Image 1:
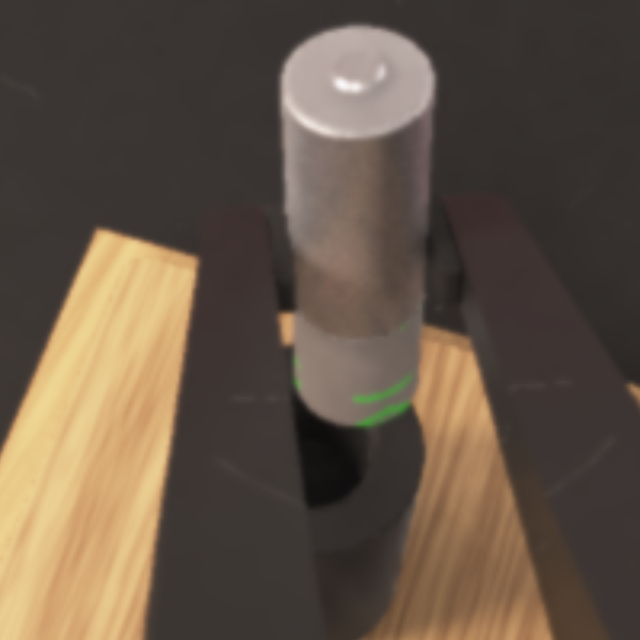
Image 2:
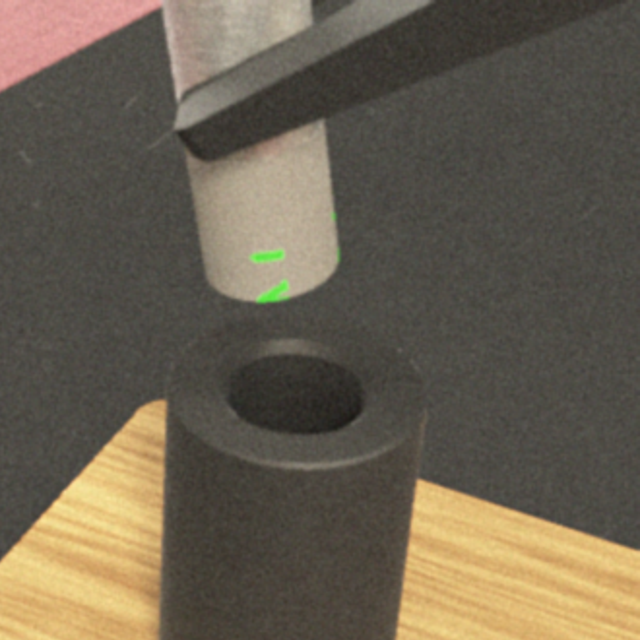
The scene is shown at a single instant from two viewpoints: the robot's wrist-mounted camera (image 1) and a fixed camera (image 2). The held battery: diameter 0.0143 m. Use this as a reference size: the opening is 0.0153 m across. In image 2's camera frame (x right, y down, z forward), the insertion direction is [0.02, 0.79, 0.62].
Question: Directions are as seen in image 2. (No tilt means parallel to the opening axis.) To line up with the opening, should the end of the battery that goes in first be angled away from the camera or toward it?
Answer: toward
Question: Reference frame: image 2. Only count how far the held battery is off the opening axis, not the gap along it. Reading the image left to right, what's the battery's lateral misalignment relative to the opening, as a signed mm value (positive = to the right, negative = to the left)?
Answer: -4 mm
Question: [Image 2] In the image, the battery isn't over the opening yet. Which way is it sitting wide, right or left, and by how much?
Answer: Left, 4 mm
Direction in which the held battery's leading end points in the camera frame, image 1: [0.12, 0.60, 0.79]
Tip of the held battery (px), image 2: (272, 265)
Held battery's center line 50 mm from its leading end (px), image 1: (357, 78)
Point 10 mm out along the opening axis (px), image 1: (310, 412)
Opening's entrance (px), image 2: (296, 385)
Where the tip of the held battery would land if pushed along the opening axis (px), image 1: (352, 415)
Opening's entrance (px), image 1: (308, 445)
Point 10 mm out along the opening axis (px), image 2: (302, 308)
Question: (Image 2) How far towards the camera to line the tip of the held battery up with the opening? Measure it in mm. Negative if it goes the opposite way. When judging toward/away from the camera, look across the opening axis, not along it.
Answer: 6
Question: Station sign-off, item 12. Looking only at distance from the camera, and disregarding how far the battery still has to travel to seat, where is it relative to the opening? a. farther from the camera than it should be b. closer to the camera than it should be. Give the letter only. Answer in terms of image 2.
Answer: a
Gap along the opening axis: 12 mm
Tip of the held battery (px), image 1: (356, 376)
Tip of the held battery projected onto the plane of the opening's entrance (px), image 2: (266, 353)
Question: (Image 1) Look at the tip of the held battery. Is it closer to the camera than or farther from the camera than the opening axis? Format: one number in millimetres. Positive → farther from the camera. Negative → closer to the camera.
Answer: 5
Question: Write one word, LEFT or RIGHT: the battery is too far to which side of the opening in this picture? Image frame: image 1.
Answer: RIGHT
